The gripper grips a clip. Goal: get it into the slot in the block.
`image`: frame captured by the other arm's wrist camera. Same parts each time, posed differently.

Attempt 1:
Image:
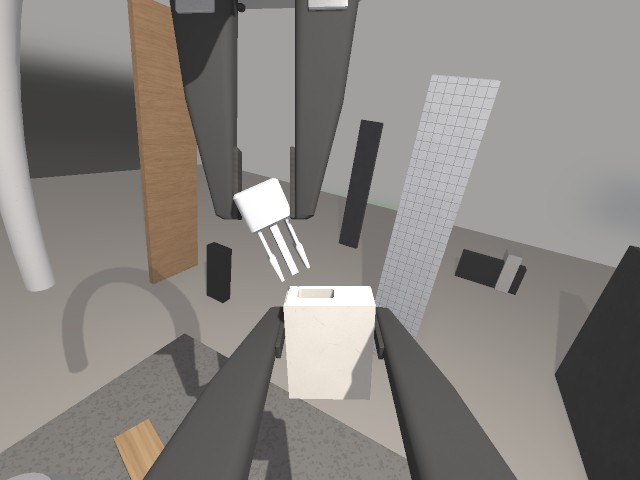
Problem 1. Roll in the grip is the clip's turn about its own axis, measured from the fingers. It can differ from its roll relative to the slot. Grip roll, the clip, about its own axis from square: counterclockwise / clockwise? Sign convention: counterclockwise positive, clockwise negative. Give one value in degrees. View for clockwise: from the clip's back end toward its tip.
20.6
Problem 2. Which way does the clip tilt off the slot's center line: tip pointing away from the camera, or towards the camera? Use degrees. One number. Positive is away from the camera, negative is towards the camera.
-1.5
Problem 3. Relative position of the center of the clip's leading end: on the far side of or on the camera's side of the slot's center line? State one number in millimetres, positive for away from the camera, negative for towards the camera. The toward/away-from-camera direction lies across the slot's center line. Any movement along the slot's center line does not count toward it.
0.8
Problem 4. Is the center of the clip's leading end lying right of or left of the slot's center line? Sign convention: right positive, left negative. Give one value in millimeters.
-10.4
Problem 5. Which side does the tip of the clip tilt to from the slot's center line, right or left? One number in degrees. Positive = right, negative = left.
20.8
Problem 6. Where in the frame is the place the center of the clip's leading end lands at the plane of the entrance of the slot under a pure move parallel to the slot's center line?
(295, 293)

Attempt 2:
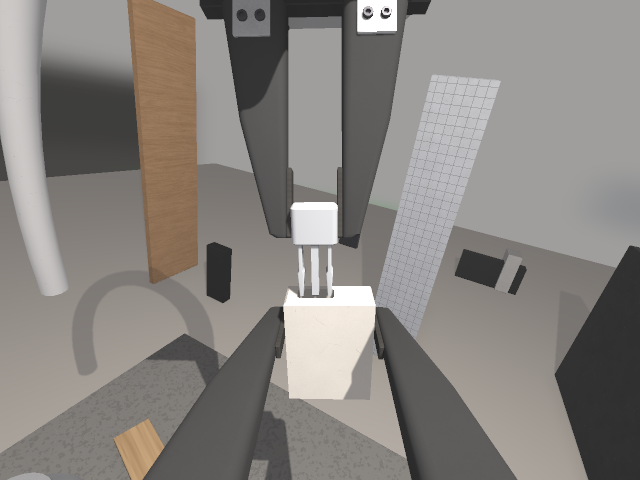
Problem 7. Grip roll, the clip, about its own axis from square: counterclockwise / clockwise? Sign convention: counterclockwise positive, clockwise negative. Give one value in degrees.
0.0
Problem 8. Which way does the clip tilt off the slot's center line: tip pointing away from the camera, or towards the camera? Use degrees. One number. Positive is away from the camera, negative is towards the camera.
0.0
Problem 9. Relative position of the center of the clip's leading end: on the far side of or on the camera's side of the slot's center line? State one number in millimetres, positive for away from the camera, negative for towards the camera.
0.0
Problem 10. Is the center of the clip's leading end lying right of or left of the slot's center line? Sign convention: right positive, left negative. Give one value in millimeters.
0.0
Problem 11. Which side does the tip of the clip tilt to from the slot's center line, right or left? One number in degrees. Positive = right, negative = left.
0.0
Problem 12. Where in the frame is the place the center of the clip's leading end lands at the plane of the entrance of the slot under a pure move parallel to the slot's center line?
(315, 293)

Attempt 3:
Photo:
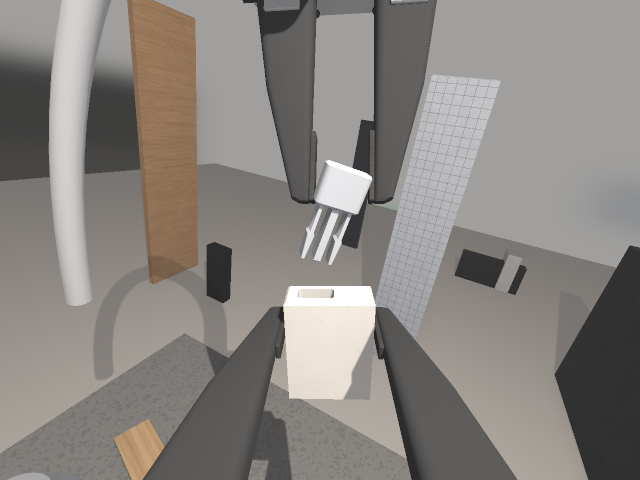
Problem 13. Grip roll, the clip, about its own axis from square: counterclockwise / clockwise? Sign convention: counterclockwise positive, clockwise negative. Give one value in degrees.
15.4
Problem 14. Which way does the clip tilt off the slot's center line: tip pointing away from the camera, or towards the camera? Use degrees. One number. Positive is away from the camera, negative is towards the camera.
1.3
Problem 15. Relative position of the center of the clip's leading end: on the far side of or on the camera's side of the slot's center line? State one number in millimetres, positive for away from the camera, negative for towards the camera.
0.4
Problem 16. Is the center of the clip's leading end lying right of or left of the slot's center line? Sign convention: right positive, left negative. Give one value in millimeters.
0.0
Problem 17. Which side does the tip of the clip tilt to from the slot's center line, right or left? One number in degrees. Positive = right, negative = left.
-20.2
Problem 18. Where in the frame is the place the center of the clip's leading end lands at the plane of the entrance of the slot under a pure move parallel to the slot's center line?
(315, 292)

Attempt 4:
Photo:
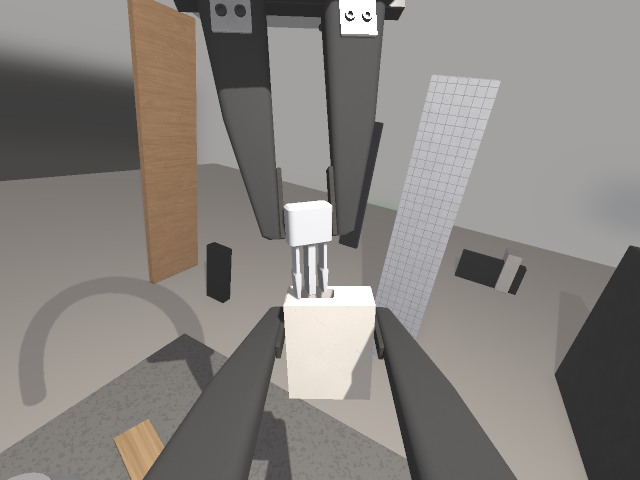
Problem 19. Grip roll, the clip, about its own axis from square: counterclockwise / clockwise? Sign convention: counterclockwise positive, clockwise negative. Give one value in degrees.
12.4
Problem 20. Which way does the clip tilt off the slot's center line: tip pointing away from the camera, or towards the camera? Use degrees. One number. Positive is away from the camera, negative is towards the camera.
0.0
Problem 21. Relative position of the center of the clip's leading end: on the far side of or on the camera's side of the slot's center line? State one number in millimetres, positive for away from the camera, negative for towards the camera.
0.0
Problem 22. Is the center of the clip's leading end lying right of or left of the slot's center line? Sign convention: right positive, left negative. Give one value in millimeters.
-2.9
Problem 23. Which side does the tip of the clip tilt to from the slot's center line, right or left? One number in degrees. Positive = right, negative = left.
0.0
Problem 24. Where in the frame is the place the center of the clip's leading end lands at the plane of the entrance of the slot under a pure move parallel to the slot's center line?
(310, 293)

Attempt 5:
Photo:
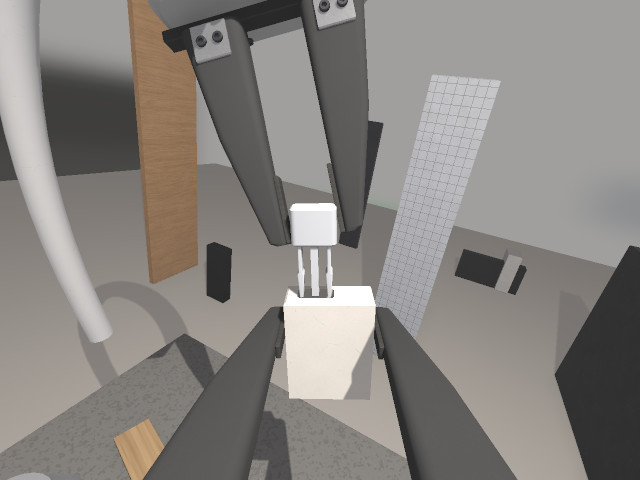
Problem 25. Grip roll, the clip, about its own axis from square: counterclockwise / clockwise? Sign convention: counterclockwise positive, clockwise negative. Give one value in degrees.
0.0
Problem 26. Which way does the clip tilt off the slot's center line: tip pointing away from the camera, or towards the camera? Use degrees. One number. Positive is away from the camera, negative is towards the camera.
0.0
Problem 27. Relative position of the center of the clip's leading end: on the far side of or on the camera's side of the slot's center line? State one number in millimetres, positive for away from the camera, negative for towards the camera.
0.0
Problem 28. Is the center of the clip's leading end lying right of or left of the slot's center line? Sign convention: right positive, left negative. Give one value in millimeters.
0.0
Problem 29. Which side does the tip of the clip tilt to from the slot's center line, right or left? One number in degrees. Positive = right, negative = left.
0.6
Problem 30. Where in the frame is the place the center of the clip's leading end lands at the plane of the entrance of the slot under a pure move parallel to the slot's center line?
(315, 293)

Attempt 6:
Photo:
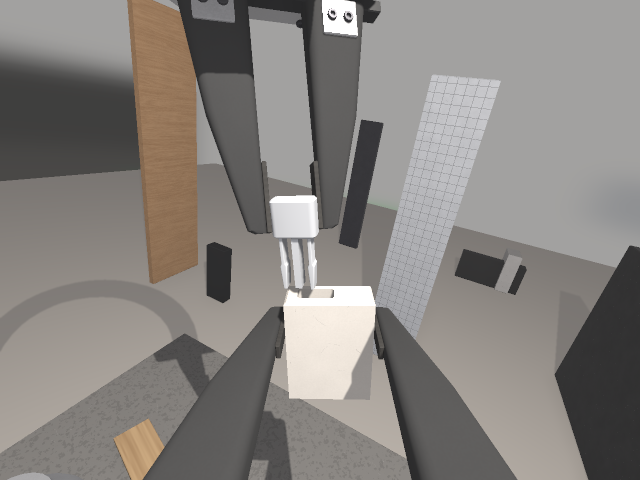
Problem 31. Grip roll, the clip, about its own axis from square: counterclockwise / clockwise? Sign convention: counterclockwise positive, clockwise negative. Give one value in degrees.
-27.8
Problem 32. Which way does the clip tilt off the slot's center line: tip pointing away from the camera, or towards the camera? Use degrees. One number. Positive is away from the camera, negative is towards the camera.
-0.2
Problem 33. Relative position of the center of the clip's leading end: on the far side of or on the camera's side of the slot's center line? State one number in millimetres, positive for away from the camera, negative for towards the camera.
2.6
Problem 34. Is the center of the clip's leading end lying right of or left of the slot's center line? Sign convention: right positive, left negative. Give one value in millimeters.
-7.6
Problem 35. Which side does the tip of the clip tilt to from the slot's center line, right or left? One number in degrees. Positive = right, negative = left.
2.6
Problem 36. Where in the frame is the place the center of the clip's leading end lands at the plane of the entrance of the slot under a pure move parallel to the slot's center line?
(300, 291)

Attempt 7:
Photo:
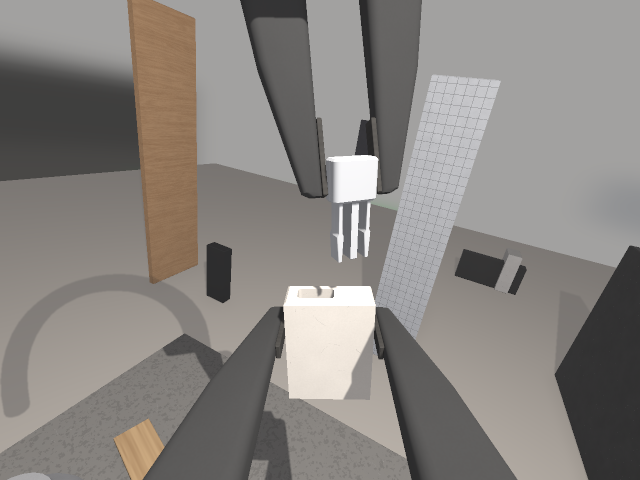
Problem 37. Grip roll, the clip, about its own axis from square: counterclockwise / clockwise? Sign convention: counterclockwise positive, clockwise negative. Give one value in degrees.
11.7
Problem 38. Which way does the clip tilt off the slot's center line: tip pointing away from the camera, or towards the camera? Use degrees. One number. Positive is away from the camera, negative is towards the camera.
0.7
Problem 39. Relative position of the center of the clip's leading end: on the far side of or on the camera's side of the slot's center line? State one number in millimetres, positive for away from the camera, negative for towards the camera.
-3.1
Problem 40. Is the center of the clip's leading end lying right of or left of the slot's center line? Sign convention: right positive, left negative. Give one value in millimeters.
16.3
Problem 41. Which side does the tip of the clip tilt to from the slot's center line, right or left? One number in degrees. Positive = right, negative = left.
-0.2
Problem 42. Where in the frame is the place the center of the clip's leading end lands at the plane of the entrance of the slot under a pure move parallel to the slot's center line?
(348, 296)

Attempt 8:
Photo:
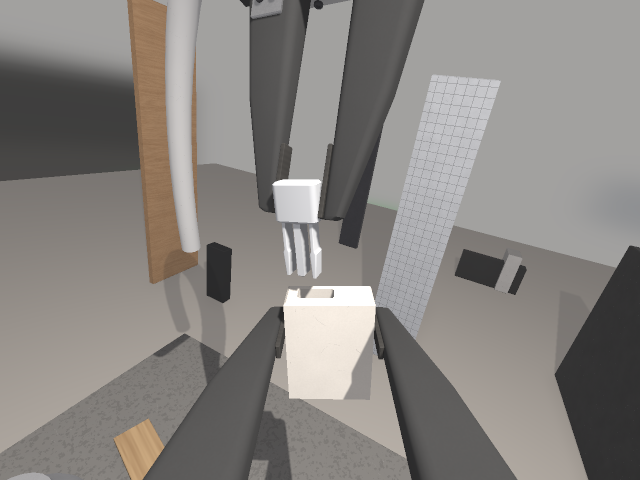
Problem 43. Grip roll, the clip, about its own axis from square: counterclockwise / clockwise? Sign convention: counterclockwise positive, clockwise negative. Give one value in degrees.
5.0
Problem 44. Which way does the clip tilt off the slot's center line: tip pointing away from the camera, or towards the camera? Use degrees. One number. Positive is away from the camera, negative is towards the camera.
-0.8
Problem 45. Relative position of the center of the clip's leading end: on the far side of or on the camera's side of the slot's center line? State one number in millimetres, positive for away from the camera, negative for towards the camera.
0.3
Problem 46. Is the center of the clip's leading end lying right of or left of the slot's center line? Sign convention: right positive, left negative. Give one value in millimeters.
-5.5
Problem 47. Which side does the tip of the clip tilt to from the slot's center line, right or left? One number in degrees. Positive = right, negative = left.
2.7
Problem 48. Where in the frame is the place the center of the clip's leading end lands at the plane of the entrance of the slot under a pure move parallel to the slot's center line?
(305, 293)
